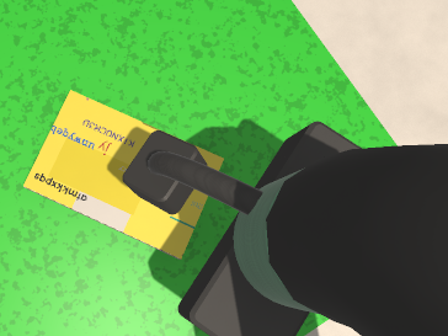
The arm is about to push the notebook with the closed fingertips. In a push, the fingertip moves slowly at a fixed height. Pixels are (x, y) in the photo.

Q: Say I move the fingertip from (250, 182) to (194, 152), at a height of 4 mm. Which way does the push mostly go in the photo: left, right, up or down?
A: left

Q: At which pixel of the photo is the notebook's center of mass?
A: (123, 173)

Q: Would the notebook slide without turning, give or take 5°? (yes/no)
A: no
